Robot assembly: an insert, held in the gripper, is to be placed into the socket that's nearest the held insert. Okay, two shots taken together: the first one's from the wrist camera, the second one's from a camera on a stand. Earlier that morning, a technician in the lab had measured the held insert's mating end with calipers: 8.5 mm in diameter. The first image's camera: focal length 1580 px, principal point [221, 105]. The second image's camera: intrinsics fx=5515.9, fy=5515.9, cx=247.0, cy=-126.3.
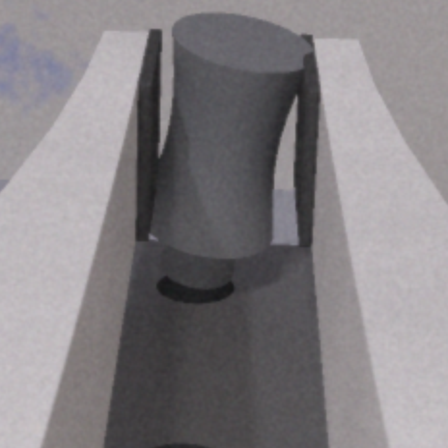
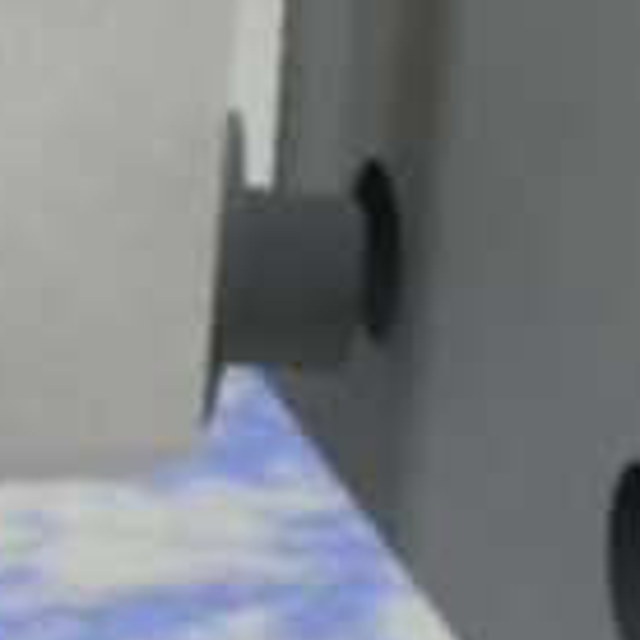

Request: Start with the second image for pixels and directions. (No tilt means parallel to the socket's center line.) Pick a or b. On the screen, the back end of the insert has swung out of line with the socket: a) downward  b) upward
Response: b
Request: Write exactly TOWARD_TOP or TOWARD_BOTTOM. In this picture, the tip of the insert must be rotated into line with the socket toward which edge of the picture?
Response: TOWARD_TOP
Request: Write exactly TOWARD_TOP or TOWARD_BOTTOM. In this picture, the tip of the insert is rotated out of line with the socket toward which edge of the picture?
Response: TOWARD_BOTTOM
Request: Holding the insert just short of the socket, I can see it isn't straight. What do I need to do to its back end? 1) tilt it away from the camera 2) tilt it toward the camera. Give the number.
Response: 2
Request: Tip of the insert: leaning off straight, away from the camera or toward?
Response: Toward
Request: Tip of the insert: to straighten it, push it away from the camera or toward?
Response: Away
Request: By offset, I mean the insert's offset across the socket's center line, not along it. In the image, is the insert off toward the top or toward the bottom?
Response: Bottom
